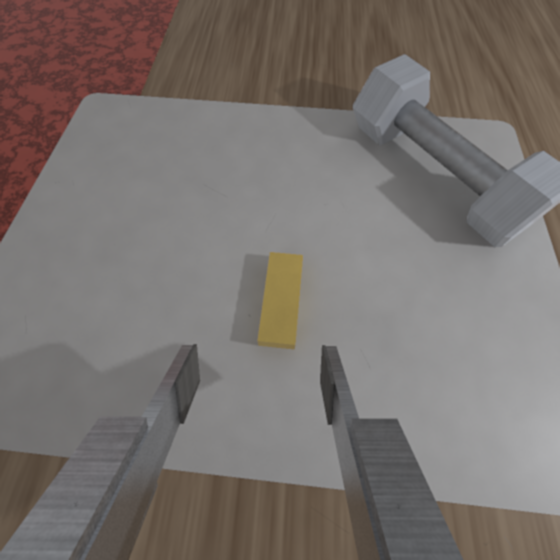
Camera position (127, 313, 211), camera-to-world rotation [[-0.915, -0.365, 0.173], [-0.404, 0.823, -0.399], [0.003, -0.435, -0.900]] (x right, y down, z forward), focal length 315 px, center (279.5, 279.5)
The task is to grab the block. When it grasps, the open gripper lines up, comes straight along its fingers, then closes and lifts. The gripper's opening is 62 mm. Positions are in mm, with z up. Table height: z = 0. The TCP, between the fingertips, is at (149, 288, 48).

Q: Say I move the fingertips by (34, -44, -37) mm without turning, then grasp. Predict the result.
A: A finger hits the block on the way in.

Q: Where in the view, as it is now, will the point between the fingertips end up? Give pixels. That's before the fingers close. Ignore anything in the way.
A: (245, 294)

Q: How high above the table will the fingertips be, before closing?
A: 11 mm

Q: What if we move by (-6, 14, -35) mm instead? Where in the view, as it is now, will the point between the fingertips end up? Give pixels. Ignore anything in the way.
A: (262, 400)

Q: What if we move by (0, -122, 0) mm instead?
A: (338, 192)

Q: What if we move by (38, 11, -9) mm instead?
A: (187, 355)

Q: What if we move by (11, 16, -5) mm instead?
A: (226, 385)

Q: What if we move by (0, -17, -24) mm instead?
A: (273, 345)

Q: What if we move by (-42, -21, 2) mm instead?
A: (351, 357)

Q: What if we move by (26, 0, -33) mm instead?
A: (223, 355)
